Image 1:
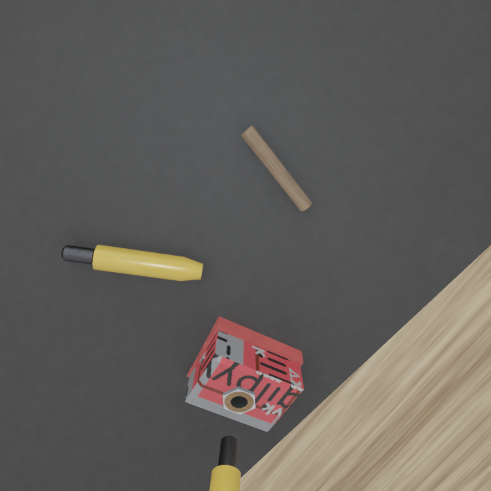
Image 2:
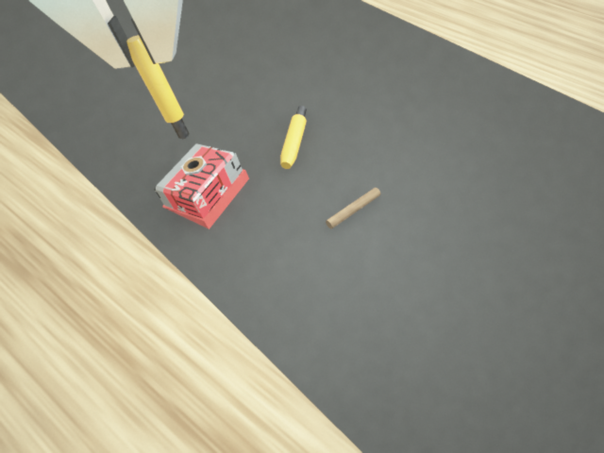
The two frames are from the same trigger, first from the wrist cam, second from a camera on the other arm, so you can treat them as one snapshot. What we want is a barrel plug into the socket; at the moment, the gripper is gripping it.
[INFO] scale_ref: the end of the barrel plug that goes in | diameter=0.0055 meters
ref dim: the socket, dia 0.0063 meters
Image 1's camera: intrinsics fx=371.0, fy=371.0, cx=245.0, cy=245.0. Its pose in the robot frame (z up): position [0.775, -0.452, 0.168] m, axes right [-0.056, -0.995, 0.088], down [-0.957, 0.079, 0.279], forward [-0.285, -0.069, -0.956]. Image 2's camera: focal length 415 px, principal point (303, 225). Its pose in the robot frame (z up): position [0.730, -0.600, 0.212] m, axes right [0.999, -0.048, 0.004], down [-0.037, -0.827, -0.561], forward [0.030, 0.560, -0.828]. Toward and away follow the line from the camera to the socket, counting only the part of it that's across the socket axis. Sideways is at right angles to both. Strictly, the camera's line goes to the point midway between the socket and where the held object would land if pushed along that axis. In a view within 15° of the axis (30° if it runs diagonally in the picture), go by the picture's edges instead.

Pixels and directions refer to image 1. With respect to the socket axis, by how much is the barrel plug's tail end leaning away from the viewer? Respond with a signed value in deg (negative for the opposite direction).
2

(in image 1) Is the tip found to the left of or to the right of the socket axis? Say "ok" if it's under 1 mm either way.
left

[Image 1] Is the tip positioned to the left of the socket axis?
yes

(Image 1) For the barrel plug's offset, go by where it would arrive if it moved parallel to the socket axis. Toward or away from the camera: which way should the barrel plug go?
Away from the camera

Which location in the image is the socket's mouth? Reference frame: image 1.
(239, 402)

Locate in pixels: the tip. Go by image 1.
(229, 439)

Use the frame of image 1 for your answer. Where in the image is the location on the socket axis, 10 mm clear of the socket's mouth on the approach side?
(238, 426)

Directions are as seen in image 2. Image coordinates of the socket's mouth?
(193, 164)

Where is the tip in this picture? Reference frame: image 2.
(184, 136)

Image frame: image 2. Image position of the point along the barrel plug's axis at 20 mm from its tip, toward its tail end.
(165, 100)

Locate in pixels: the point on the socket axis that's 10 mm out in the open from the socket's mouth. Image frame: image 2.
(185, 149)

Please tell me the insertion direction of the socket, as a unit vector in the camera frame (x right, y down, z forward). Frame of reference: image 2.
[0.18, 0.63, 0.75]

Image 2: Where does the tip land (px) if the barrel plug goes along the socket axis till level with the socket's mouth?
(196, 160)

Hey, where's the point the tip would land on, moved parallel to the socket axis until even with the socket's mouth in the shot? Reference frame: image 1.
(231, 399)

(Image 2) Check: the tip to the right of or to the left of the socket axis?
right

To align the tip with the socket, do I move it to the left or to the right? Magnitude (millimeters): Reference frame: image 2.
left, 2 mm
